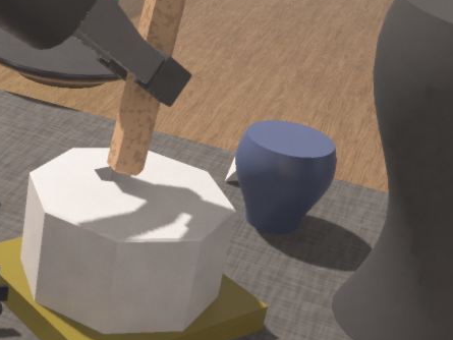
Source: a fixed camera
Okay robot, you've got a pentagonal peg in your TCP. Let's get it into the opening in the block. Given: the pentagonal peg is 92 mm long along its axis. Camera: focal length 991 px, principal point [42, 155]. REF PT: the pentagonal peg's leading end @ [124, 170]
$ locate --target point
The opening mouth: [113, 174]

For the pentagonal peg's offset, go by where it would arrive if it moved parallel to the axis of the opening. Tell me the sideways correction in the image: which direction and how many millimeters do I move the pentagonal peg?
Left, 4 mm
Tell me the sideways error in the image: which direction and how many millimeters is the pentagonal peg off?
Right, 4 mm
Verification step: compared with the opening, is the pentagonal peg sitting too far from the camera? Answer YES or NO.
NO
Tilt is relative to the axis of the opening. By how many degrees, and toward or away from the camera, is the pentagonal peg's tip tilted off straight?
10 degrees, toward the camera.
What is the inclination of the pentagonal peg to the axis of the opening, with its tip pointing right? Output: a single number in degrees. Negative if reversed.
-5
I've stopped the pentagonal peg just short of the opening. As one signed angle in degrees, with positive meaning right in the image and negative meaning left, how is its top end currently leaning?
5°
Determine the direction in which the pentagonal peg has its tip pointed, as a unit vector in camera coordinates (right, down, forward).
[-0.21, 0.94, 0.27]
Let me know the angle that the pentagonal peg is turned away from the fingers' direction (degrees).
65°
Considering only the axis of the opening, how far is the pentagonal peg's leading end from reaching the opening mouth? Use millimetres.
5 mm
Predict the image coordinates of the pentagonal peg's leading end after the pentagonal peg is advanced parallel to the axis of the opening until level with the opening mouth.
[123, 181]
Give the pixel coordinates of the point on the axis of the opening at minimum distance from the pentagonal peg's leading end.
[114, 163]
